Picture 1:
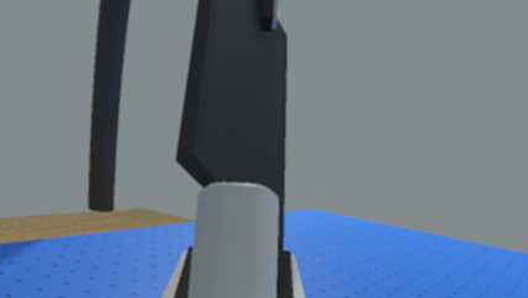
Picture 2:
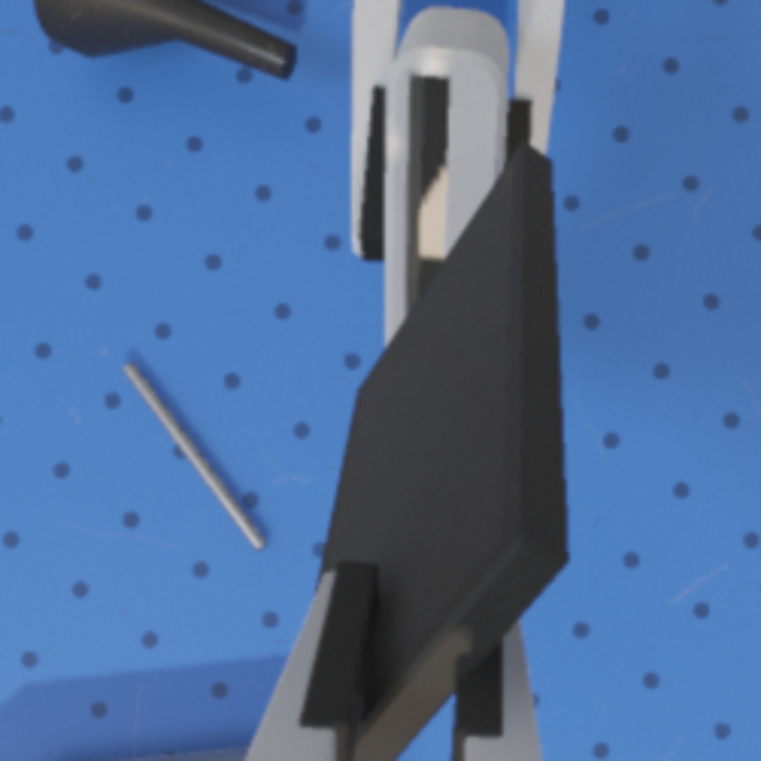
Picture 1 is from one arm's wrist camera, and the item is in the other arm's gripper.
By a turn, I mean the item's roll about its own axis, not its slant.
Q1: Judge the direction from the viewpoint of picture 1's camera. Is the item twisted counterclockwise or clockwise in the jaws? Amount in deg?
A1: Counterclockwise, 30°

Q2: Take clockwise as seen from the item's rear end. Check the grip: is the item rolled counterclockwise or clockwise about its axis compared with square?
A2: Clockwise

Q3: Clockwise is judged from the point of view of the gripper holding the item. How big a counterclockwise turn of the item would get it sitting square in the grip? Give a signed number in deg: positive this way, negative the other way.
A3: 30
